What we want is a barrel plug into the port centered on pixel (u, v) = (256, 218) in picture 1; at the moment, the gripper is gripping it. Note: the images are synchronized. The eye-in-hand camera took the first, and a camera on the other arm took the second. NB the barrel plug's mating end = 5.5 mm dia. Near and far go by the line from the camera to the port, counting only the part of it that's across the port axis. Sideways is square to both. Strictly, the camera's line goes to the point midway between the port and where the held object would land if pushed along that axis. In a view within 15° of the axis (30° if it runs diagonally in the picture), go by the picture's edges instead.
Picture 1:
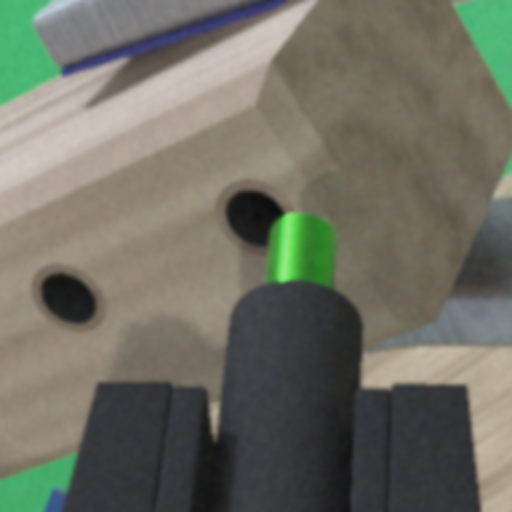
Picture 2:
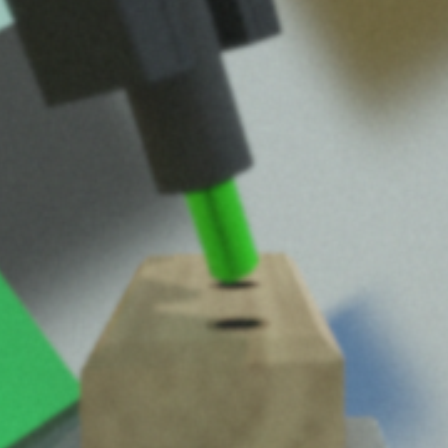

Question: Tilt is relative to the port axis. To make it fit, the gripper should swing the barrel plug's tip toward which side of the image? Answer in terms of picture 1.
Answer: Right

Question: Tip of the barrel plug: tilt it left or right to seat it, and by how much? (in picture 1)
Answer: Right by 17.8°

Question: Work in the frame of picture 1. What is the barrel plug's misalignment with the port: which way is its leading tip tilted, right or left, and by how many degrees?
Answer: Left, 17.8 degrees

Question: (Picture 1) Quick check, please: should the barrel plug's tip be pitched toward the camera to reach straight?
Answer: No

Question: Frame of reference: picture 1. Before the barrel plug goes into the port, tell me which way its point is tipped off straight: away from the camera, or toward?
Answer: Toward

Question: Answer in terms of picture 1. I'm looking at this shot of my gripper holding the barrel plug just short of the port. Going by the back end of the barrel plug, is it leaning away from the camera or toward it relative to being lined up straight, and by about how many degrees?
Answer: Away from the camera, 2.0°

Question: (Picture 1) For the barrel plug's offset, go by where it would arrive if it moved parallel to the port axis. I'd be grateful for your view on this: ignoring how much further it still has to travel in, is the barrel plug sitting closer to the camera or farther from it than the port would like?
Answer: closer

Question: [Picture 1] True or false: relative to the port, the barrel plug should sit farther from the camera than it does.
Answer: True

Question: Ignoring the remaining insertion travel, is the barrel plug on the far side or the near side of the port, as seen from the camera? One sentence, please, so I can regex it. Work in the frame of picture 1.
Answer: It is on the near side.

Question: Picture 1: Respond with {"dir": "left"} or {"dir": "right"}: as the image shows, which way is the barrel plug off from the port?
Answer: {"dir": "right"}
